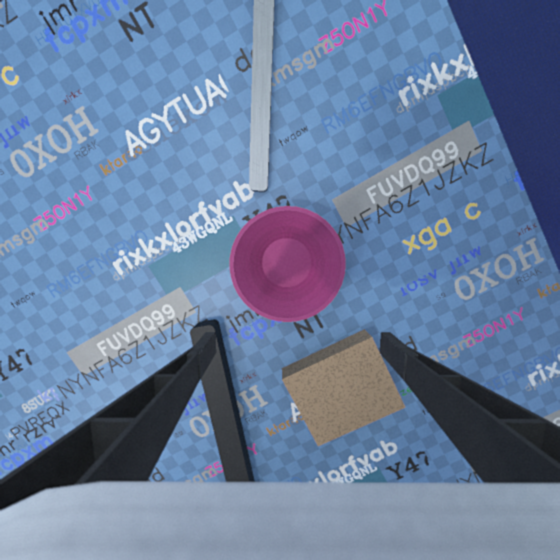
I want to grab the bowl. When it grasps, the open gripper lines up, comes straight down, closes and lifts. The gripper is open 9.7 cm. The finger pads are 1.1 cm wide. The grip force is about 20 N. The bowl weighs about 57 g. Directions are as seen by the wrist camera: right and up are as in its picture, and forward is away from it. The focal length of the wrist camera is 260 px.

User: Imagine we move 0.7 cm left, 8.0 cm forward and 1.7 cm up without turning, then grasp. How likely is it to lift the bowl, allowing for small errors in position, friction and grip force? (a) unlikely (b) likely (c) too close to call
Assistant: c

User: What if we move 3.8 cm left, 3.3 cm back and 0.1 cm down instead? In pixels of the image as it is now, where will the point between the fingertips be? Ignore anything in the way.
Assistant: (221, 362)

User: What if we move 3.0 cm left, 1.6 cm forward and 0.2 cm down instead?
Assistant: (250, 339)
